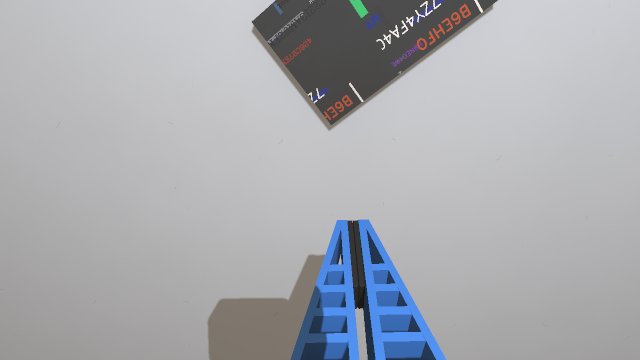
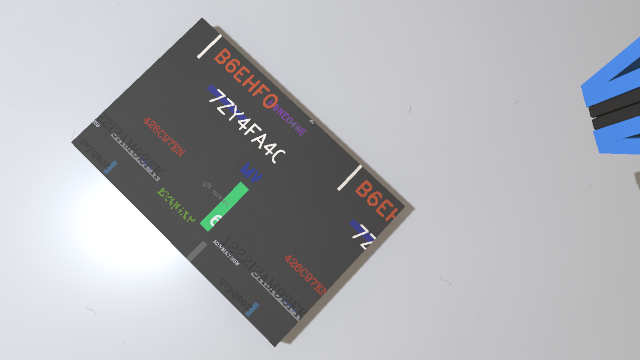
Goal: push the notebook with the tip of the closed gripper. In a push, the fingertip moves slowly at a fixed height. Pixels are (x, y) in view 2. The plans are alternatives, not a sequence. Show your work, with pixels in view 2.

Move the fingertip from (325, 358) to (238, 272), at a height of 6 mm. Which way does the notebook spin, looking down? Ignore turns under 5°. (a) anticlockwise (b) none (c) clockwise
Center of mass: (239, 175)
Looking along the push, its line passes 31 mm left of the center of mass.
Pushing on the left turns it clockwise.
Answer: c

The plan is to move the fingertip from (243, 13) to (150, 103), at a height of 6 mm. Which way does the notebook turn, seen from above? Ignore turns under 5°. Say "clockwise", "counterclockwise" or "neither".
Center of mass: (239, 175)
Looking along the push, its line passes 55 mm right of the center of mass.
Pushing on the right turns it counterclockwise.
Answer: counterclockwise

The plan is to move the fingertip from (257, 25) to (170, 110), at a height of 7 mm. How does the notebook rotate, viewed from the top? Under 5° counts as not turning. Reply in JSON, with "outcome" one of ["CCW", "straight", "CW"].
Center of mass: (239, 175)
Looking along the push, its line passes 45 mm right of the center of mass.
Pushing on the right turns it counterclockwise.
Answer: {"outcome": "CCW"}
